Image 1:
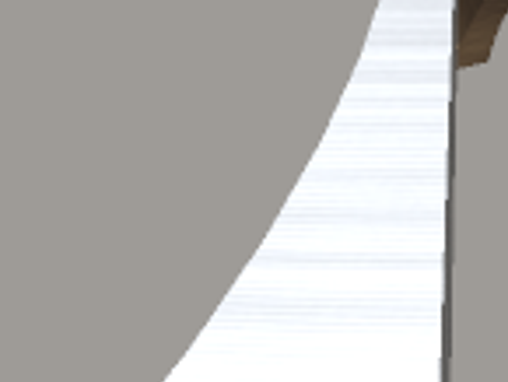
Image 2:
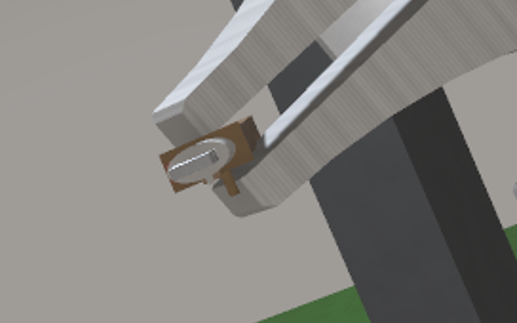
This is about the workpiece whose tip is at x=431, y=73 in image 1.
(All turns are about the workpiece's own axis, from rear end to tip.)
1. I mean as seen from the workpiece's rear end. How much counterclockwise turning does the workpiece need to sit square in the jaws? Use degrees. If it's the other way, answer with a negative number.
-16.3

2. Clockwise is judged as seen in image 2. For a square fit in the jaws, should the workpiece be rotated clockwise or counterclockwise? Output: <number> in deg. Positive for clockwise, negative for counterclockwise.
-16.3
